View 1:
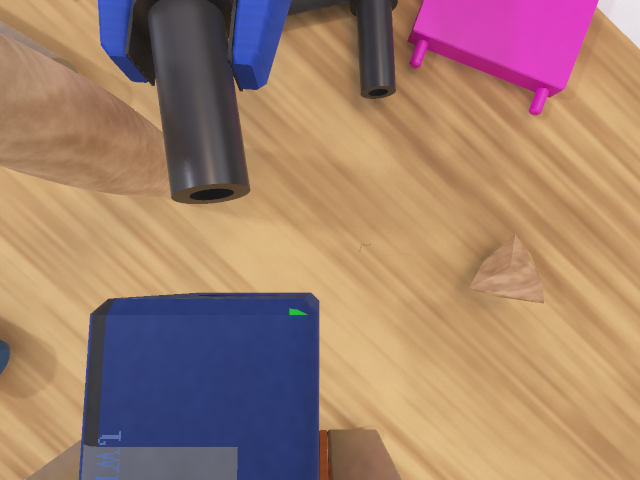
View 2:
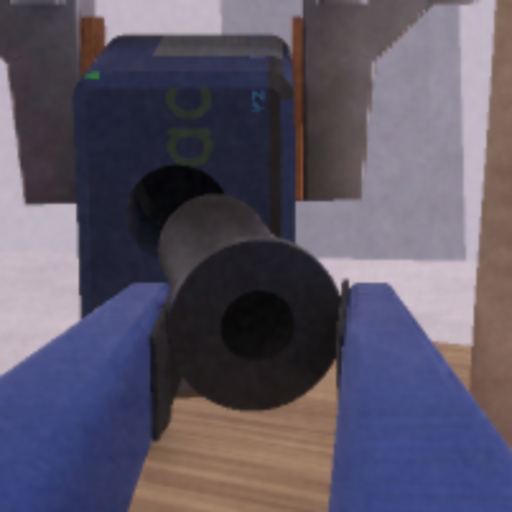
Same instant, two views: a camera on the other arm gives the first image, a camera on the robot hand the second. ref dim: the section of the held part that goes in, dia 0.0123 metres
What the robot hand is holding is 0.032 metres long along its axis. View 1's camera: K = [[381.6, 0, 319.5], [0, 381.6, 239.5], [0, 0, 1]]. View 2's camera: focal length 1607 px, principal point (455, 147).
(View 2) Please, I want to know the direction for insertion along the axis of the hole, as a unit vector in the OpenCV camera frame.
[-0.11, -0.20, 0.97]

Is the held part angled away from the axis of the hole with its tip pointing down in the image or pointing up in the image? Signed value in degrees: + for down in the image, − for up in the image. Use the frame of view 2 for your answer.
1.1

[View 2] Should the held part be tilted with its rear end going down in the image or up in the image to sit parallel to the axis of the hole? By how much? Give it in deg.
1.1 degrees down

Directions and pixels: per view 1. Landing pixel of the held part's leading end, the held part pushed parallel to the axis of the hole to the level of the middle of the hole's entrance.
(208, 295)

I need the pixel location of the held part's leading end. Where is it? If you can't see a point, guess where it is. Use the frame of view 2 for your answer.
(213, 247)

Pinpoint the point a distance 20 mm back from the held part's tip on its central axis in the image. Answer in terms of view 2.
(239, 293)

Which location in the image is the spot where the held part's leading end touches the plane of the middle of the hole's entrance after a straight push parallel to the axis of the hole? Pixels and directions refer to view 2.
(218, 214)

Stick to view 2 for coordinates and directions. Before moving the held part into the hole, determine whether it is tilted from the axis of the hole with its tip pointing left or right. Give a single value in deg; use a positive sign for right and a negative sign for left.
-9.4

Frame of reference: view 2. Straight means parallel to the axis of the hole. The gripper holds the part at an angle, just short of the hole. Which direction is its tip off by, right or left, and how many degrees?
Left, 9.4 degrees

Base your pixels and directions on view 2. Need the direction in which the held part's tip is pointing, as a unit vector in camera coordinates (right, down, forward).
[-0.27, -0.17, 0.95]

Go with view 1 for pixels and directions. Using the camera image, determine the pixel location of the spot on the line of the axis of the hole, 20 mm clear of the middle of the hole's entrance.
(243, 169)

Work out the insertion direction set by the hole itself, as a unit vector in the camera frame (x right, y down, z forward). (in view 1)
[0.00, 0.99, -0.12]

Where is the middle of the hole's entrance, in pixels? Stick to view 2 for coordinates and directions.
(177, 214)

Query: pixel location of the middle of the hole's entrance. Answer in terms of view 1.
(240, 295)

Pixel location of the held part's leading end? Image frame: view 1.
(212, 194)

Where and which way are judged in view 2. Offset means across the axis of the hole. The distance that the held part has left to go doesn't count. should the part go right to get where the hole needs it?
no

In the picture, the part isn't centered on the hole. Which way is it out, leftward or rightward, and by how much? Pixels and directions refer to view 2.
Rightward, 4.9 mm

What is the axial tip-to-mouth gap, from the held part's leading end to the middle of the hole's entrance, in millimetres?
15.9

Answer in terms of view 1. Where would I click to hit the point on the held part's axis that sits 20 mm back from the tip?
(195, 76)
